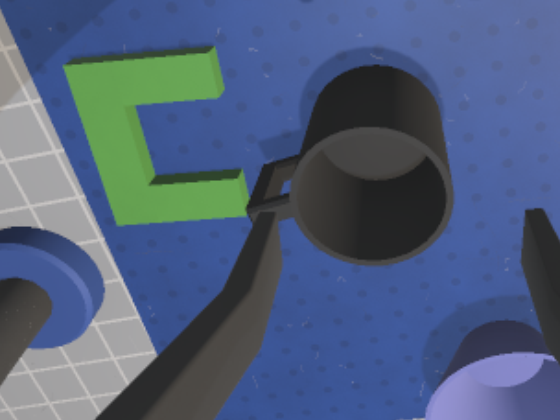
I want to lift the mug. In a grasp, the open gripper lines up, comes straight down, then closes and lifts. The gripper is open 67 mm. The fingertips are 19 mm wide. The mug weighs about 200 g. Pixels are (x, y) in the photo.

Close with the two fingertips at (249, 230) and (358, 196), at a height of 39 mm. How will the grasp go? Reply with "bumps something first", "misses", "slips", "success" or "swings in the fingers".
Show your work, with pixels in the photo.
Way in: clear.
The fingers overlap it by 40 mm from their tips.
Width at the pads: 7 mm
Once gripped, the pads press on it about 10° from head-on.
Weight: about 200 g
Center of mass: (364, 156), 32 mm horizontally from the middle of where it's gripped
The pads can hold that.
Answer: success
